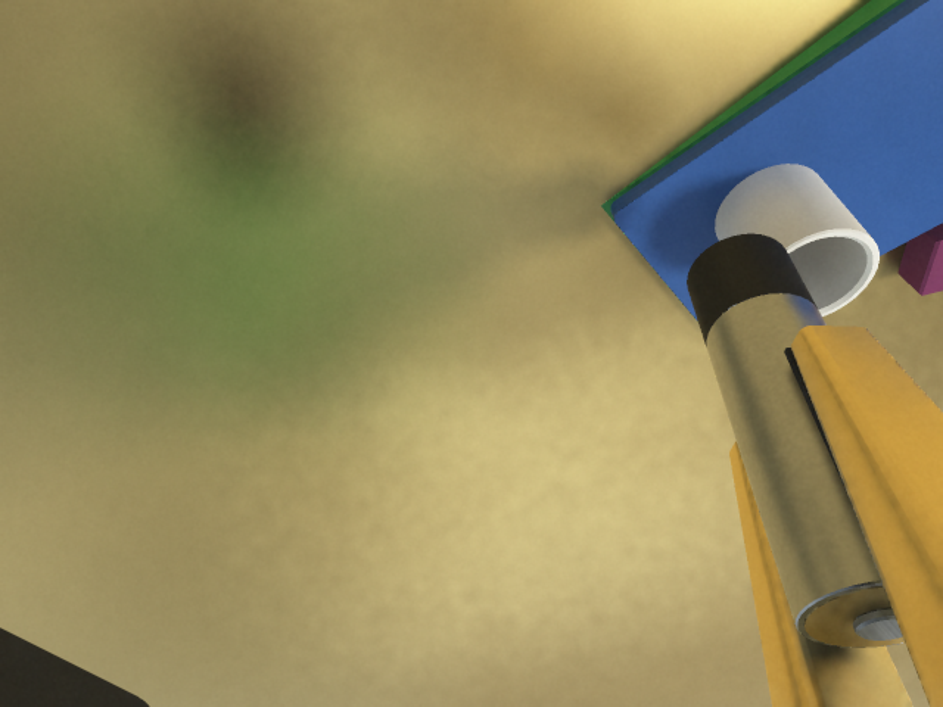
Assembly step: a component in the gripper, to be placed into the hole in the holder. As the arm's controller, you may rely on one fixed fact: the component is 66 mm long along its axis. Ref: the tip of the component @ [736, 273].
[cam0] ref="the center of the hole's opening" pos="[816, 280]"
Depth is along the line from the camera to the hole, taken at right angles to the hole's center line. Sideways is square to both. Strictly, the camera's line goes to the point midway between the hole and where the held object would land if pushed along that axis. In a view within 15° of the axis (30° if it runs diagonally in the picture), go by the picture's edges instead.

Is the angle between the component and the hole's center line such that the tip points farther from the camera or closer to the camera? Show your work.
If it were straight, the component would be seen about 46° from end-on
It's seen about 41° from end-on
Its rear end leans 46 - 41 = 5° closer to the camera, so its tip points farther from the camera
Answer: farther

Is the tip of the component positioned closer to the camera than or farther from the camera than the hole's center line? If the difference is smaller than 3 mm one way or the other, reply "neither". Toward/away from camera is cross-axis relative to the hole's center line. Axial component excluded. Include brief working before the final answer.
Tip at [736, 273], hole at [816, 280]
Gap along the axis ≈ 4.9 mm
Pushed straight in, it lands at [727, 257]
Its miss has a component of 62.5 px closer to the camera
Scale that way ≈ 3.49 px/mm
Offset = 62.5 / 3.49 = 17.9 mm
Answer: closer

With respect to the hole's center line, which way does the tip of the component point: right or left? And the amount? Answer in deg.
right, 4°

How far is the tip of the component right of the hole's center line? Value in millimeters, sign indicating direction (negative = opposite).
-11.2

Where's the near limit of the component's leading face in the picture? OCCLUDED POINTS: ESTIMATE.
[715, 241]

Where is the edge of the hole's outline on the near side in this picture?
[799, 250]

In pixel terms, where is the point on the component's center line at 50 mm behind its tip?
[834, 504]

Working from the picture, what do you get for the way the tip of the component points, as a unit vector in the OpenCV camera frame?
[0.04, -0.70, 0.72]

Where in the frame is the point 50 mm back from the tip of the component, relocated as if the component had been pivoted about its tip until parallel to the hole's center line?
[869, 510]

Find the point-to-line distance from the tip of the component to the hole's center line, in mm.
21.1 mm
